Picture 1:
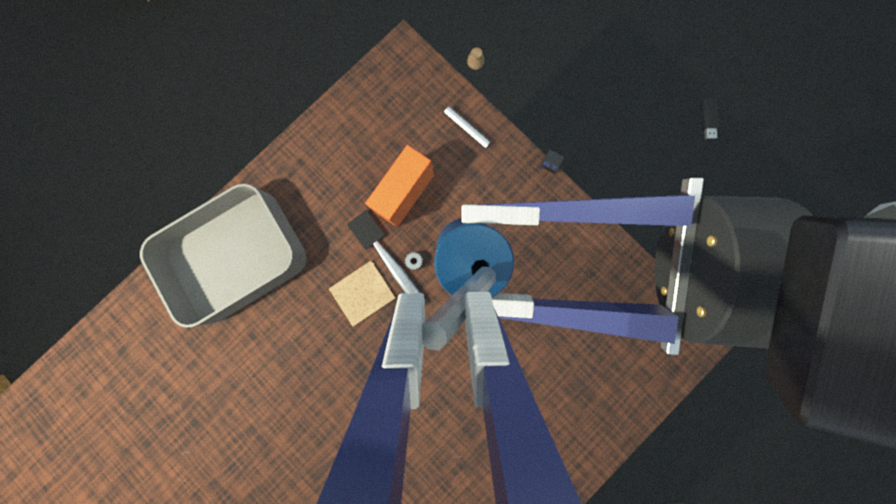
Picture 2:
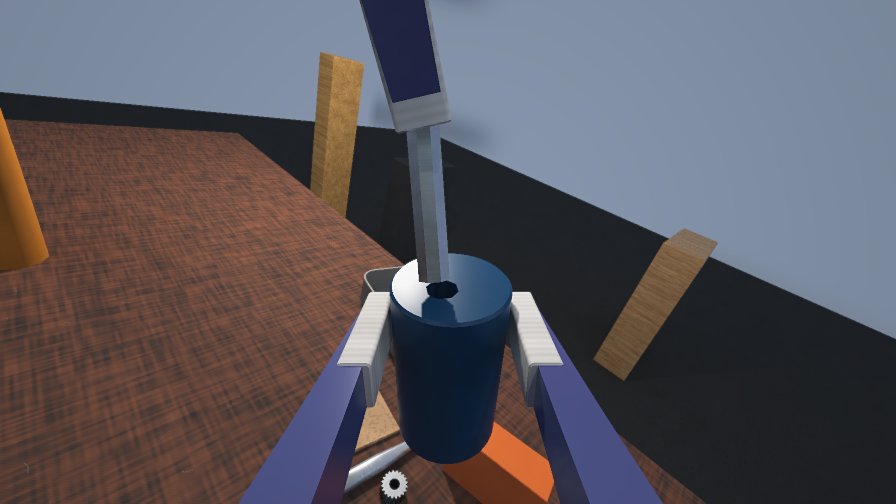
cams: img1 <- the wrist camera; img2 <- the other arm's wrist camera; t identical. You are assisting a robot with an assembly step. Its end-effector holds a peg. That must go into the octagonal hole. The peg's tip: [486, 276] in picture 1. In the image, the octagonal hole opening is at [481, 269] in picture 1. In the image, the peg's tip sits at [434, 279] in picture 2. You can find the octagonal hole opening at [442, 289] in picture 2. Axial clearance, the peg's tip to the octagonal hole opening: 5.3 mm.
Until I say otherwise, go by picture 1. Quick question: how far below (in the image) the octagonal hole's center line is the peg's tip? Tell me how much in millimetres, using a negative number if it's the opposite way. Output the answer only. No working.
2.6
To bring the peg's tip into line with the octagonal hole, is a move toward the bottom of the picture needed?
no
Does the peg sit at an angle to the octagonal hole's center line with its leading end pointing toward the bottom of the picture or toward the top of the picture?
up
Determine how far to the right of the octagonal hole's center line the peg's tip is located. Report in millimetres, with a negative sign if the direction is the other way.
2.0
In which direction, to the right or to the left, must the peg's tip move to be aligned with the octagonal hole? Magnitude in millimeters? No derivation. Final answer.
2.0 mm left
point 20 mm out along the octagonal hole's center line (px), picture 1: [485, 277]
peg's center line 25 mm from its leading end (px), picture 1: [471, 292]
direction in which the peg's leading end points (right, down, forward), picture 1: [0.35, -0.21, 0.91]
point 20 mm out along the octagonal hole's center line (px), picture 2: [443, 235]
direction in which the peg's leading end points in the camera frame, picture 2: [0.07, 0.99, 0.15]
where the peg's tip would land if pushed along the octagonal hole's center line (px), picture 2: [434, 292]
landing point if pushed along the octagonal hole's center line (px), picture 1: [484, 274]
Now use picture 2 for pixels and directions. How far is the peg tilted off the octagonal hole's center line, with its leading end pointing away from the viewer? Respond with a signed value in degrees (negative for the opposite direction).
-21
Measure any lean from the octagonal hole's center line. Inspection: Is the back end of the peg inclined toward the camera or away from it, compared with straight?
The back end is inclined 21° away from the camera.
